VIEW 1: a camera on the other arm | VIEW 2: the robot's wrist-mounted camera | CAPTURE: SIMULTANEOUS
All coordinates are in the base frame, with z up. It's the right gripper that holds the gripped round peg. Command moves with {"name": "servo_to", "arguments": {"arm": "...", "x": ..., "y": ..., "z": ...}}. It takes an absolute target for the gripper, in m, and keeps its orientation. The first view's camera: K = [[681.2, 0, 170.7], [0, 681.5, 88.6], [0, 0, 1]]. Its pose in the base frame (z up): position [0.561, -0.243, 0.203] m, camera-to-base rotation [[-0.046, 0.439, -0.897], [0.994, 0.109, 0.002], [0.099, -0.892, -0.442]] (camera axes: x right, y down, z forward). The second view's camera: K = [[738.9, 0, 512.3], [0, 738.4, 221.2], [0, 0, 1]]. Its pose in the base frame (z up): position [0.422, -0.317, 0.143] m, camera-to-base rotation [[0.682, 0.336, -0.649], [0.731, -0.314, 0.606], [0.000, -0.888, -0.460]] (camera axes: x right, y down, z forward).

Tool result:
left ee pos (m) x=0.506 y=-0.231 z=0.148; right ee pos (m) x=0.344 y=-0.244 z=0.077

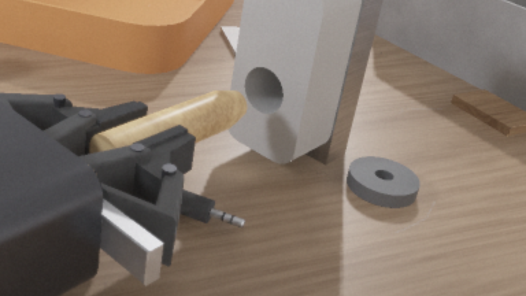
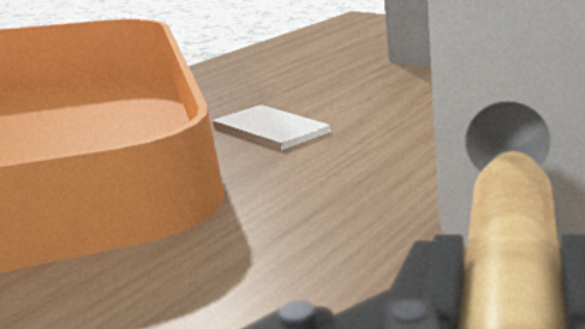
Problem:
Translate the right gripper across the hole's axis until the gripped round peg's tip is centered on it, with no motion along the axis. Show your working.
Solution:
Now at x=0.344 y=-0.244 z=0.077
Move by x=-0.001 y=-0.001 z=0.000
x: 0.344 - 0.001 = 0.343
y: -0.244 - 0.001 = -0.245
z: 0.077 + 0.000 = 0.077
So: {"name": "servo_to", "arguments": {"arm": "right", "x": 0.343, "y": -0.245, "z": 0.077}}

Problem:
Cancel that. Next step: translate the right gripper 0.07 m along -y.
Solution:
{"name": "servo_to", "arguments": {"arm": "right", "x": 0.344, "y": -0.314, "z": 0.077}}
